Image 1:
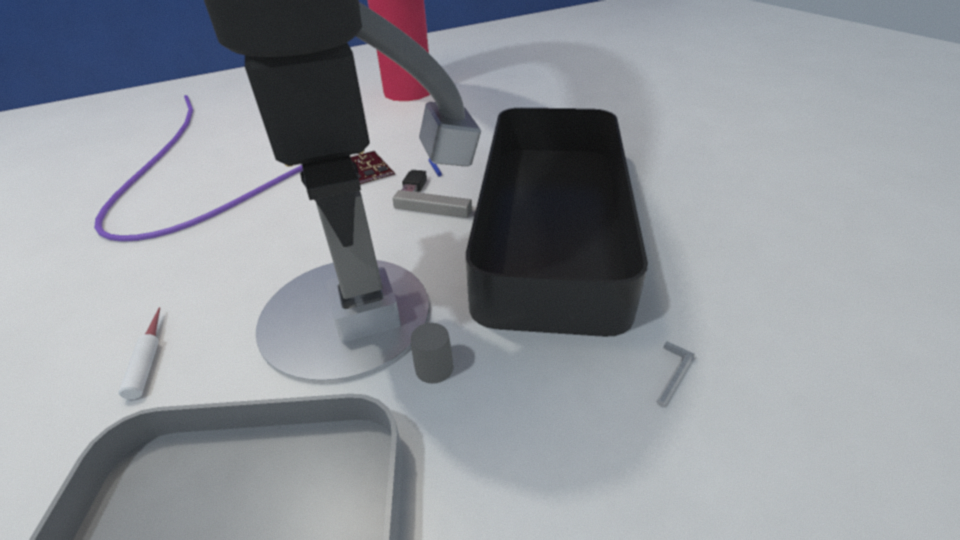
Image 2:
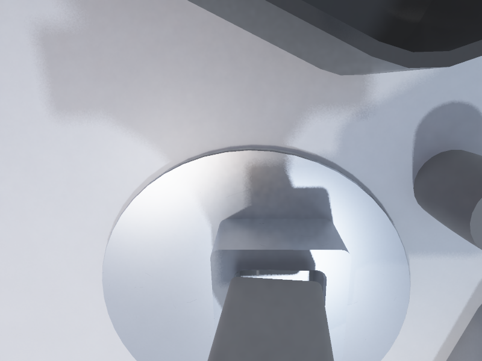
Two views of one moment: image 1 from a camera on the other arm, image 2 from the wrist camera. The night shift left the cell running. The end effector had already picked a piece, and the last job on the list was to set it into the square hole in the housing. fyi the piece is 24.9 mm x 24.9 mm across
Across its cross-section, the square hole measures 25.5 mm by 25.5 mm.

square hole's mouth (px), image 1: (360,291)
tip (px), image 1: (360,283)
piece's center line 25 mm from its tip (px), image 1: (352,250)
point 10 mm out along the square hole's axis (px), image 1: (357,279)
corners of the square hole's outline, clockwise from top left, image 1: (337,284), (375,274), (383,298), (343,309)
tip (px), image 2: (275,316)
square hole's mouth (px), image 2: (279,308)
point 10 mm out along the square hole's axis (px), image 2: (281,334)
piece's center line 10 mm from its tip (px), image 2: (273,344)
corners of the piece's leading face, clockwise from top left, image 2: (229,276), (322,281), (318,355), (233,347)
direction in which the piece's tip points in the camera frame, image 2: [0.14, -0.30, 0.94]
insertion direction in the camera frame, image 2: [0.06, -0.29, 0.95]
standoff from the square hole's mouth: 5.2 mm
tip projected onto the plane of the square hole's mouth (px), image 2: (274,304)
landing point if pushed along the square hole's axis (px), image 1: (362,289)
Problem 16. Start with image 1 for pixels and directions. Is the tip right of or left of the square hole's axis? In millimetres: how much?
right, 1.5 mm
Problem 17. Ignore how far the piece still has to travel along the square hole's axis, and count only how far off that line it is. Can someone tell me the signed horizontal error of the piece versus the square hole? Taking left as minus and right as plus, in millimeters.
+1.5 mm
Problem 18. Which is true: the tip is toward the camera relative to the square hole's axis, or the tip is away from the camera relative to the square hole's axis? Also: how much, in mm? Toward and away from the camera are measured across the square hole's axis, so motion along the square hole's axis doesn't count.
away, 1.6 mm
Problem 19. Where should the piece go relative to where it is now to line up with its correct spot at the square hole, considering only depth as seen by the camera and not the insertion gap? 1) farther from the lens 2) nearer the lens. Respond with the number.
2
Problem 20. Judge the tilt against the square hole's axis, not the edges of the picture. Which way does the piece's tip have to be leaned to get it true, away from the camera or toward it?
Away
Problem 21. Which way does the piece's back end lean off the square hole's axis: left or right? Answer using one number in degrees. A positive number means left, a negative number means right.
0.3
